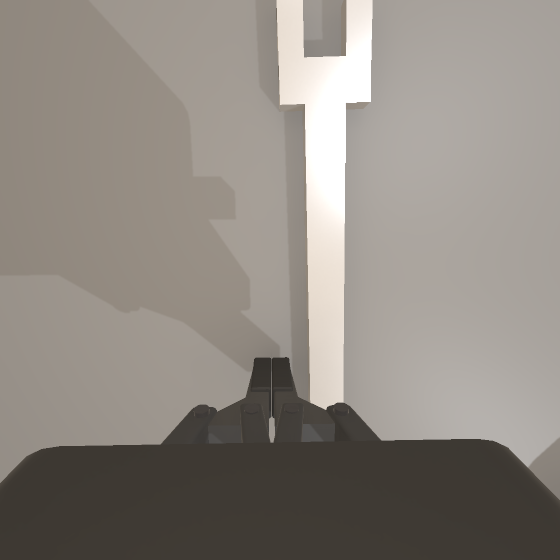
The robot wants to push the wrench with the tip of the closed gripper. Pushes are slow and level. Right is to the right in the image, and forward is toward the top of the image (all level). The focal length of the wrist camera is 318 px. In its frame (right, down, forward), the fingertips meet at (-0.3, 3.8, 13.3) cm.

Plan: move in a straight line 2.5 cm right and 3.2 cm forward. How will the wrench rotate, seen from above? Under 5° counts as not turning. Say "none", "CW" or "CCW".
CCW
